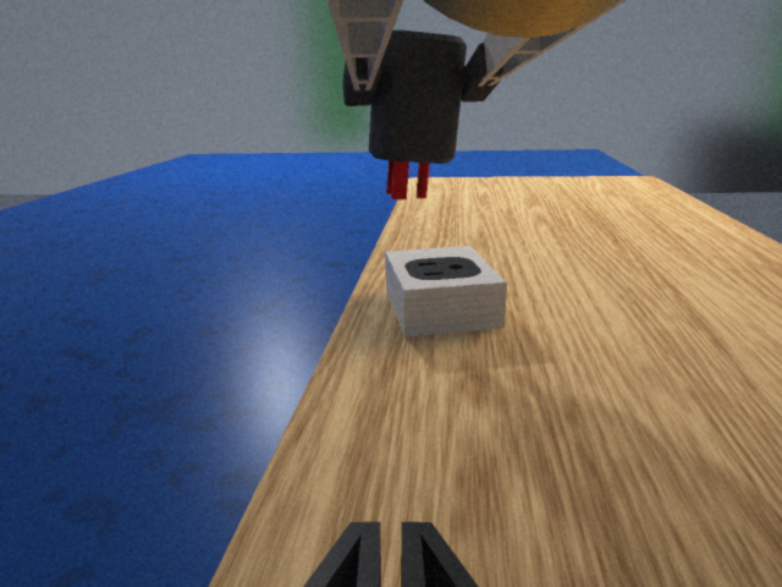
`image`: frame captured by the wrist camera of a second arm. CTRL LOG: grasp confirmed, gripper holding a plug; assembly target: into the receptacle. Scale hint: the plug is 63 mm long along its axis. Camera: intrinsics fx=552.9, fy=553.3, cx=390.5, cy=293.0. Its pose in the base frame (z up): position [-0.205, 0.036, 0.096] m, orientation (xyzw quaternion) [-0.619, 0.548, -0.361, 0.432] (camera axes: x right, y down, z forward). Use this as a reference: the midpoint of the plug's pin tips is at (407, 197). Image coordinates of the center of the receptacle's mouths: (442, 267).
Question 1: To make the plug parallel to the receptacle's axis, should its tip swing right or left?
right
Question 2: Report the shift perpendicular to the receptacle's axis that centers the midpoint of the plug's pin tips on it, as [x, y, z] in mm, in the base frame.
[-11.5, -15.5, 0.0]
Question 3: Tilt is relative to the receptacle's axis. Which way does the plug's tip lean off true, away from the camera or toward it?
Toward
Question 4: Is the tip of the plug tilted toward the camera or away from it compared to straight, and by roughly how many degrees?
Toward the camera, 3°
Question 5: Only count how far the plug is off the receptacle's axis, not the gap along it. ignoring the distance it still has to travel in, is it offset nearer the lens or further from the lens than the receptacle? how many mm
further from the lens, 12.8 mm
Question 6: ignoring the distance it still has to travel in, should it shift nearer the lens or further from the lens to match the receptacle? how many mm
nearer the lens, 12.8 mm
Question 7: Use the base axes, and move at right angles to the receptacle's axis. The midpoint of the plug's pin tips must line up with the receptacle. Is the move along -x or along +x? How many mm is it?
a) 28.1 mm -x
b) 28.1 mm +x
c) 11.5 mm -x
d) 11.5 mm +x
c
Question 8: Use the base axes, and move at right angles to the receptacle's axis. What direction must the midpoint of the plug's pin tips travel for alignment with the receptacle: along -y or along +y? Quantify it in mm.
15.5 mm -y
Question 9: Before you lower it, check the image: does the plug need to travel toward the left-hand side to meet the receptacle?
No
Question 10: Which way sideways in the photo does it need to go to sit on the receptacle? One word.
right
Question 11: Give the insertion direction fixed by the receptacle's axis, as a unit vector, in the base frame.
[0.00, 0.00, -1.00]
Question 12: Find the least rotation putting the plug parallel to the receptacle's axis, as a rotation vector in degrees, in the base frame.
[-5, -3, 0]
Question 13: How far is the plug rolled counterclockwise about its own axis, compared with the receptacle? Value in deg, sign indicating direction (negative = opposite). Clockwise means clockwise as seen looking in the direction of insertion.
+1
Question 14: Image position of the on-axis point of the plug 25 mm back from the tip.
(412, 137)
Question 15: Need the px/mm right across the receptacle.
2.4
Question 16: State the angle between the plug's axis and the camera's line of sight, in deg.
81
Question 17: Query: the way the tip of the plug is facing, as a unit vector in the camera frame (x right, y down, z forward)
[-0.07, 0.94, 0.32]
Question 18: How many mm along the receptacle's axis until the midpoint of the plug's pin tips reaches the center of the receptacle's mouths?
27.4 mm
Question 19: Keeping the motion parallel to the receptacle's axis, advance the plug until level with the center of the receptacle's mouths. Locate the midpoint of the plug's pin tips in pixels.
(408, 258)
